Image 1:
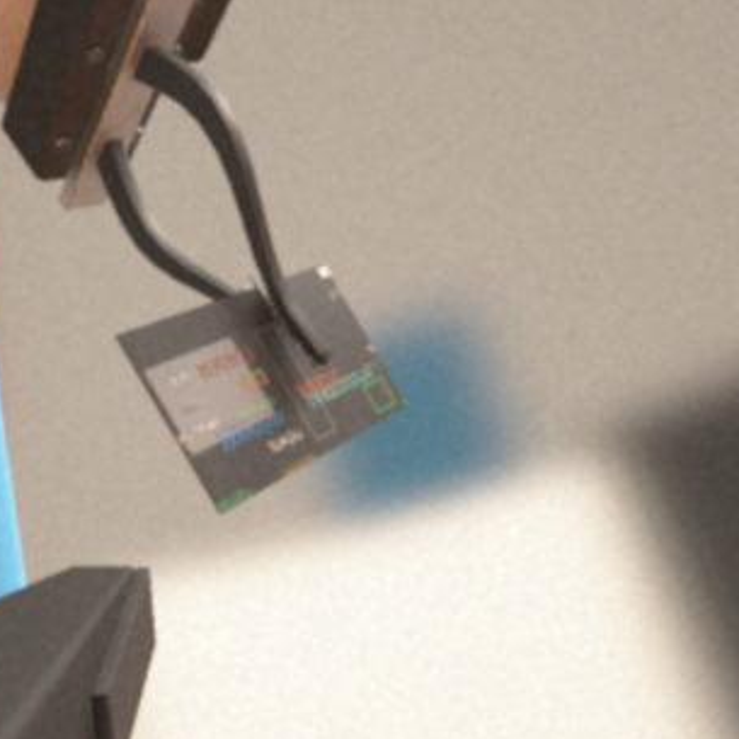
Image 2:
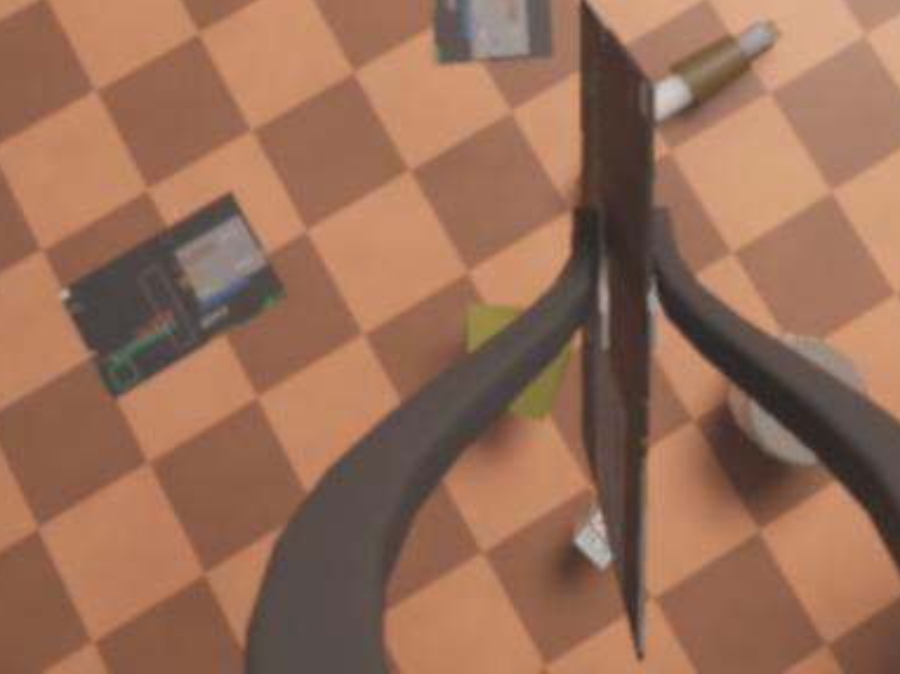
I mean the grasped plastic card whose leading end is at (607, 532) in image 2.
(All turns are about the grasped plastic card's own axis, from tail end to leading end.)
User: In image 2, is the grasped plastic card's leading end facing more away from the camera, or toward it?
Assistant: away

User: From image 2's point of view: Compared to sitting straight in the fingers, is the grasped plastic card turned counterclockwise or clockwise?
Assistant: counterclockwise
